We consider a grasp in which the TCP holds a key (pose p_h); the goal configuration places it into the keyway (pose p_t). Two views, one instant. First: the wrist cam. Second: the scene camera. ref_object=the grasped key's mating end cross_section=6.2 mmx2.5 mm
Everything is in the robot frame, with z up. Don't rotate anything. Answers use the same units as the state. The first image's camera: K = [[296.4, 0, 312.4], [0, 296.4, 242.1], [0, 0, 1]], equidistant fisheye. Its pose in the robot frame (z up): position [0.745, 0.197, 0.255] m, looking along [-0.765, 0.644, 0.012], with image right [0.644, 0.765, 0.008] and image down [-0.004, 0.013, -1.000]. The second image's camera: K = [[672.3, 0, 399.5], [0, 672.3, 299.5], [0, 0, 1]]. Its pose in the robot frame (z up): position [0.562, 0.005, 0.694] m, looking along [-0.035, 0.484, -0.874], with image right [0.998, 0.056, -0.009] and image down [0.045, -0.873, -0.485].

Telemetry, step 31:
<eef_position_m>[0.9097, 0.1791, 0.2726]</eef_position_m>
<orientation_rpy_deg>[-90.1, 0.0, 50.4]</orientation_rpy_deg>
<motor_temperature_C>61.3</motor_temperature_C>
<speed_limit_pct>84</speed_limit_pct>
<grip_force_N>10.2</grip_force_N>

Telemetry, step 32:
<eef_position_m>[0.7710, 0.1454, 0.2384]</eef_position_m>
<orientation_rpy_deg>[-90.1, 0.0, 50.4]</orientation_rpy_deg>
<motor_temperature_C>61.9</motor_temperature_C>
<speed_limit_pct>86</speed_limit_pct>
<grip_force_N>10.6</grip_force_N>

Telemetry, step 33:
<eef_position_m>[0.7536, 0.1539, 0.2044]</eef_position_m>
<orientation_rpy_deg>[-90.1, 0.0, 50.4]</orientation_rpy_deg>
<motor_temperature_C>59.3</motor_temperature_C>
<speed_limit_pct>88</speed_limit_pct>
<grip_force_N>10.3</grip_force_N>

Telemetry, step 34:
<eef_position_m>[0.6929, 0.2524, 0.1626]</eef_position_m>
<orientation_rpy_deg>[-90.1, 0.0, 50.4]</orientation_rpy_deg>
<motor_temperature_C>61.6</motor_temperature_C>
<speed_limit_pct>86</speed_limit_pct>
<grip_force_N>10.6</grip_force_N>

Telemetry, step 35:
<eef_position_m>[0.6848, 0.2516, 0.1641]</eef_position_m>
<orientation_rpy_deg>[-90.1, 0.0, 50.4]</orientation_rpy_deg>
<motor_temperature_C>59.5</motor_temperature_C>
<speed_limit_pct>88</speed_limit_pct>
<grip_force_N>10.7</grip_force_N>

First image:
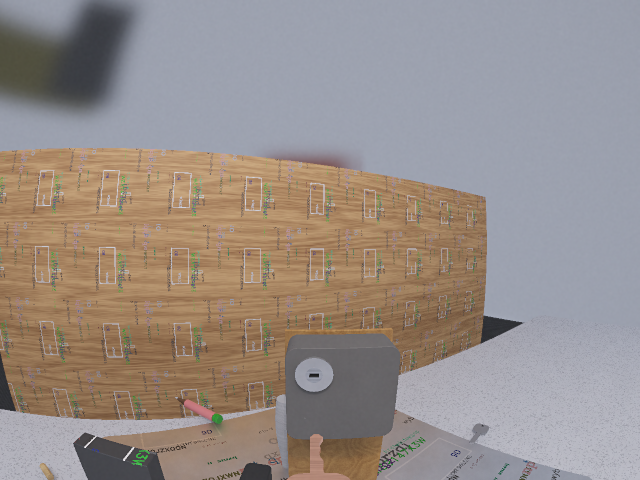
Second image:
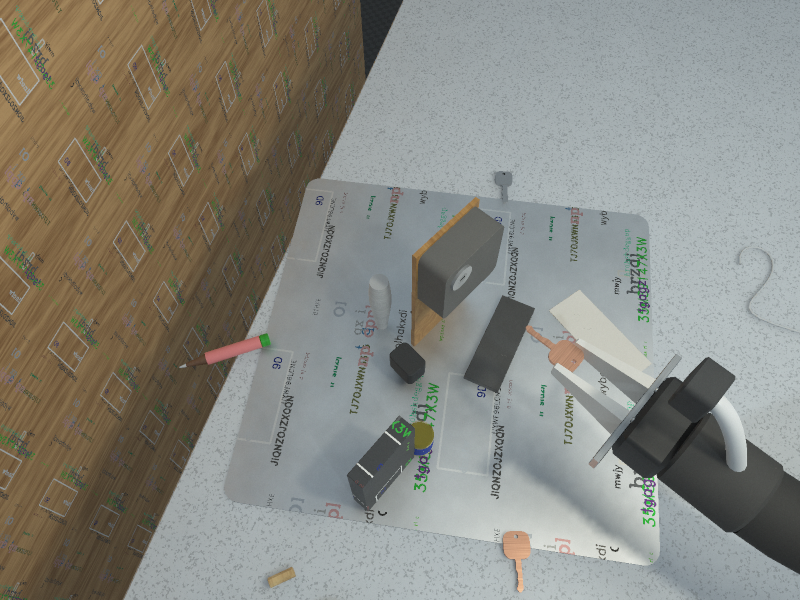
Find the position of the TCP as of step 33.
[0.7536, 0.1539, 0.2044]
